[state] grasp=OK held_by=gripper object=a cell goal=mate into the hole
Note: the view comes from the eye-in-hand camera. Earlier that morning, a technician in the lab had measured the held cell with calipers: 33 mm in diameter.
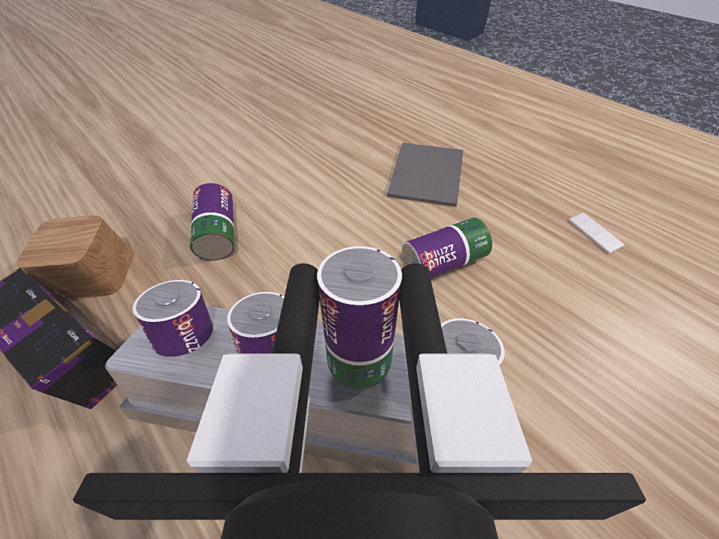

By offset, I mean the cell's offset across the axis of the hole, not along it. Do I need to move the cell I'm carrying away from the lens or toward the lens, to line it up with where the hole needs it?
I need to move it away from the lens.
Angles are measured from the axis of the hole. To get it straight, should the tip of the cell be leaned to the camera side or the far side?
Lean it 5° to the camera side.
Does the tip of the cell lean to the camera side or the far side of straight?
It leans to the far side, by 5°.
